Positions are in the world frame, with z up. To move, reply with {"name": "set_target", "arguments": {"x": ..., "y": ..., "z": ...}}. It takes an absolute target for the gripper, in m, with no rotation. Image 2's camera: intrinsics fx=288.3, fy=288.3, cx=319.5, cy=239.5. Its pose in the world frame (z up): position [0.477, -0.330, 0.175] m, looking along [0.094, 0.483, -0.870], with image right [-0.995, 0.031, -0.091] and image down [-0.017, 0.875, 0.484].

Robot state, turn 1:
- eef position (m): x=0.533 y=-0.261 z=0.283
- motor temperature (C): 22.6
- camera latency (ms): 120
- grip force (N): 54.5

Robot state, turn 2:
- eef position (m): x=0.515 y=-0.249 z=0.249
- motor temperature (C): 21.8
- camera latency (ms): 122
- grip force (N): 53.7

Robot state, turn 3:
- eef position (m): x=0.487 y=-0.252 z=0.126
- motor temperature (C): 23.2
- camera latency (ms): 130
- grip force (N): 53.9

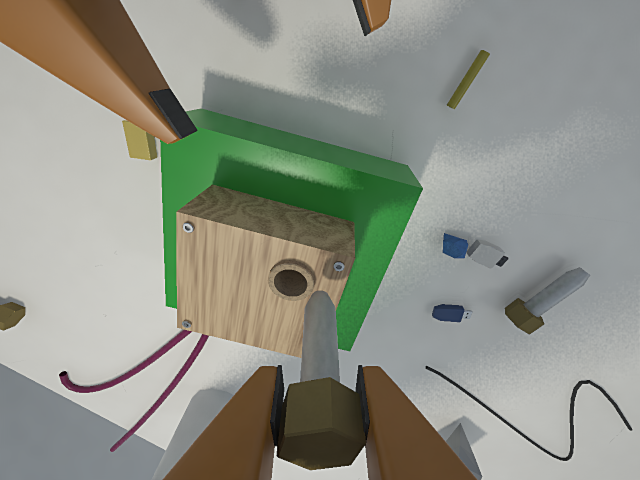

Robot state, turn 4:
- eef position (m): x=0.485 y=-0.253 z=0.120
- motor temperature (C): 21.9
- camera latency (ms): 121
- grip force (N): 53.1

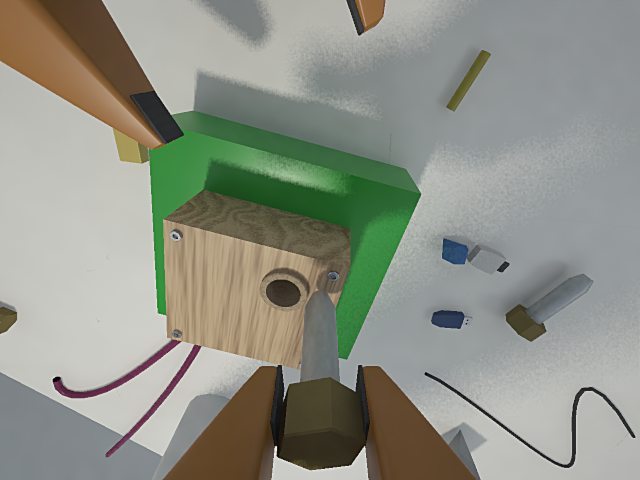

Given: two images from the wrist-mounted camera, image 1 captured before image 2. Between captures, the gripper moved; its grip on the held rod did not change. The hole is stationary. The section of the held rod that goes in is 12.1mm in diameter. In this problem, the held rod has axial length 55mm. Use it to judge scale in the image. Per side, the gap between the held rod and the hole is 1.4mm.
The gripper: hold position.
{"name": "set_target", "arguments": {"x": 0.485, "y": -0.253, "z": 0.120}}

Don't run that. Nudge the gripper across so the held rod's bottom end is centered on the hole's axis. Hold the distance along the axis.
{"name": "set_target", "arguments": {"x": 0.501, "y": -0.252, "z": 0.120}}
